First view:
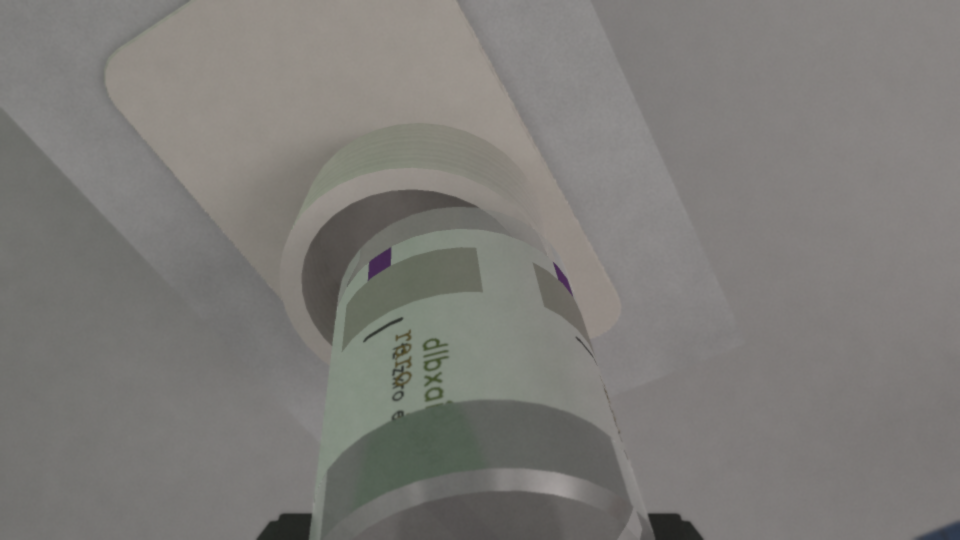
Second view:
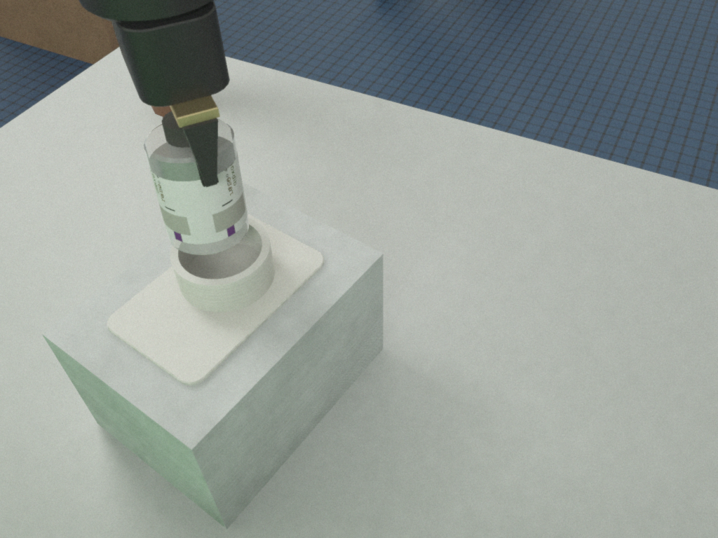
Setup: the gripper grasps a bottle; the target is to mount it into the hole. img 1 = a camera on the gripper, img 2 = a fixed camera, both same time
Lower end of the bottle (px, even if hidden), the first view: (455, 302)
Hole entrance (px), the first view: (416, 293)
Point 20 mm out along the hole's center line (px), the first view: (410, 343)
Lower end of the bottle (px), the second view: (209, 231)
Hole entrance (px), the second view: (220, 247)
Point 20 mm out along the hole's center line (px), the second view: (214, 226)
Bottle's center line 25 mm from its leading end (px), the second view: (202, 200)
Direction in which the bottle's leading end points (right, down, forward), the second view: [0.02, 0.75, 0.66]
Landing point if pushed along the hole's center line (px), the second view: (211, 240)
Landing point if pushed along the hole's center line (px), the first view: (456, 282)

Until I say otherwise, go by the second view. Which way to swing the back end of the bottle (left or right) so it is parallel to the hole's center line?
Left

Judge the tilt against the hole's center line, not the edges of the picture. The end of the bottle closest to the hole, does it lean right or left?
It leans left.

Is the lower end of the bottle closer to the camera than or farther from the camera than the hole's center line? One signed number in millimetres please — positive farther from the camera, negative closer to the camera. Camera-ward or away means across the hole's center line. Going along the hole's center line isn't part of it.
9.5

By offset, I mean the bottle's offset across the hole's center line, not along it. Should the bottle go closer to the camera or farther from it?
Closer

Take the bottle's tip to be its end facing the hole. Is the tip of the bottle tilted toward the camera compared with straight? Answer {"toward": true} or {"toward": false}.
{"toward": true}

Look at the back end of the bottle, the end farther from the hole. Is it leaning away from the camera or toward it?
Away

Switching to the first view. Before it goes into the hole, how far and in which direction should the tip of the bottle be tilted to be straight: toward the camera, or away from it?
2° away from the camera

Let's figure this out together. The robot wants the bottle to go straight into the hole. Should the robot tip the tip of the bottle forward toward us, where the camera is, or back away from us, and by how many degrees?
Back away from us, 2 degrees.

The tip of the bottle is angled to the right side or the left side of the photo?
It is angled to the left side.

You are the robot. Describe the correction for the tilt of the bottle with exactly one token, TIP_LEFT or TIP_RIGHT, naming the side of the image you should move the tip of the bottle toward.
TIP_RIGHT
